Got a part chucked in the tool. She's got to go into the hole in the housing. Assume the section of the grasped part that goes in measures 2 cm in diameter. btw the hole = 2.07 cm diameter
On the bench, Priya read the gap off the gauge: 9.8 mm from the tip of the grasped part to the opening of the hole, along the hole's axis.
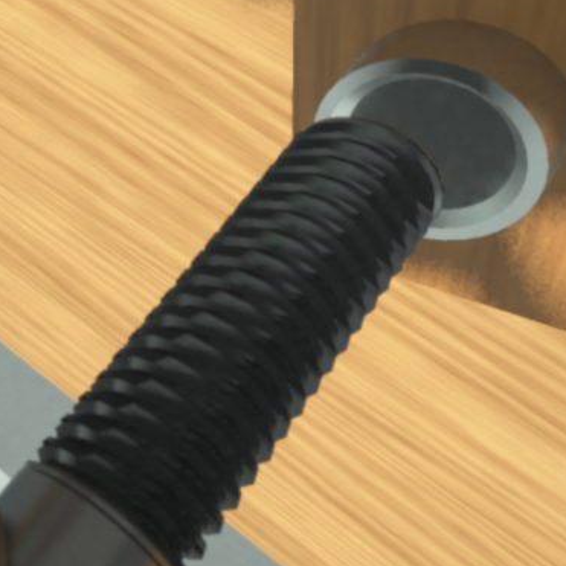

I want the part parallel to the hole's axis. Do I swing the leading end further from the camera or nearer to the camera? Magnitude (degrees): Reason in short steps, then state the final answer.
Leading end at [362, 176]
50 mm back along its center line: [132, 480]
If it were straight, that would be at [128, 469]
The difference has a component of 6.1 px further from the camera
At about 3.16 px/mm, that's 6.1 / 3.16 = 1.9 mm
Its rear end leans asin(1.9 / 50) = 2° that way, so its leading end points nearer to the camera
Answer: Further, 2°

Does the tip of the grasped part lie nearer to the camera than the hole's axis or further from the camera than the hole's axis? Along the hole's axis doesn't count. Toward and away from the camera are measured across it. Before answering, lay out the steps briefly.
Leading end at [362, 176], hole at [418, 155]
Gap along the axis ≈ 9.8 mm
Pushed straight in, it lands at [398, 132]
Its miss has a component of 10.7 px nearer to the camera
Scale that way ≈ 6.38 px/mm
Offset = 10.7 / 6.38 = 1.7 mm
Answer: Nearer

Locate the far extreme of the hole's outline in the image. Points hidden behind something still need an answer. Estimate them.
[380, 201]

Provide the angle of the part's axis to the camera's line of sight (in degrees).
47°

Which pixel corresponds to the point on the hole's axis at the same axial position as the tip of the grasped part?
[383, 200]

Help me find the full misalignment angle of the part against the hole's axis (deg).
3°
